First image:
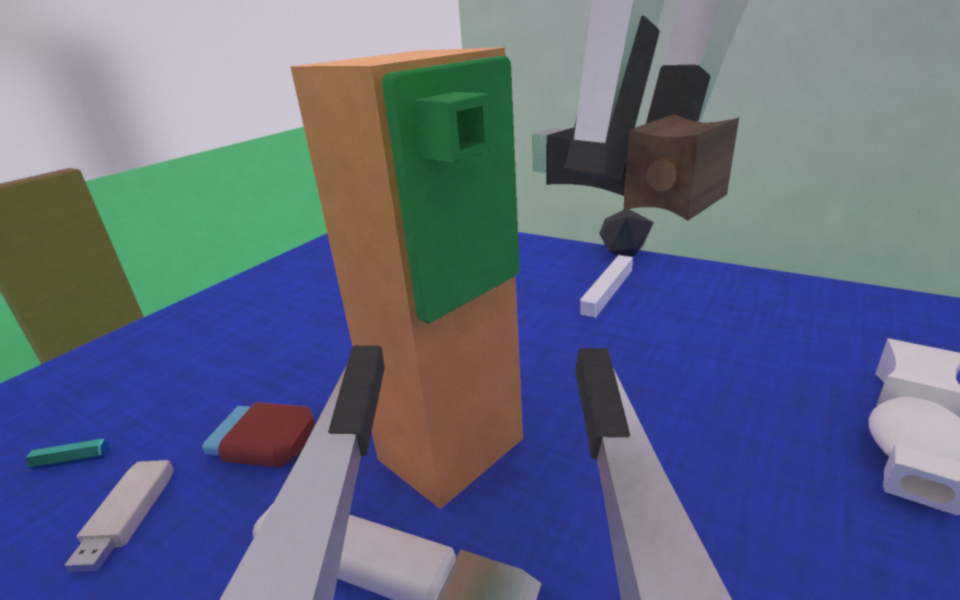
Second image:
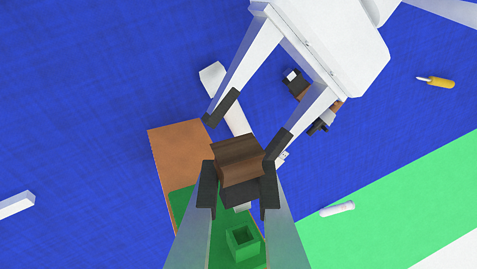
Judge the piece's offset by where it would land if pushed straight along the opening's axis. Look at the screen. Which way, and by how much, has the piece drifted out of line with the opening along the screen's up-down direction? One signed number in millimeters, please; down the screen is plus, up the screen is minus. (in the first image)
+3.5 mm
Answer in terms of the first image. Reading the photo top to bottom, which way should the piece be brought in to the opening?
Toward the top
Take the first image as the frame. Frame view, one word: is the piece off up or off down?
down
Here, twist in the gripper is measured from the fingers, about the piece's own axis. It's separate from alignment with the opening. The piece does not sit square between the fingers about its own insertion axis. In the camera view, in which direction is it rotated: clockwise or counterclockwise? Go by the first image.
Counterclockwise
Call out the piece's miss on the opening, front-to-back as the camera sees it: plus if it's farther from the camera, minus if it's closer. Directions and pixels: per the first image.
+1.0 mm
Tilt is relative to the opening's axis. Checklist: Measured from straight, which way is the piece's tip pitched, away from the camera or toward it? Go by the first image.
The tip is pitched 2° toward the camera.
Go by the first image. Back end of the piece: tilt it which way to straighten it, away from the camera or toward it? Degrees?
Toward the camera, 2°
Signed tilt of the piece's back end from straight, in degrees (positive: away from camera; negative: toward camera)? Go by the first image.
+2°
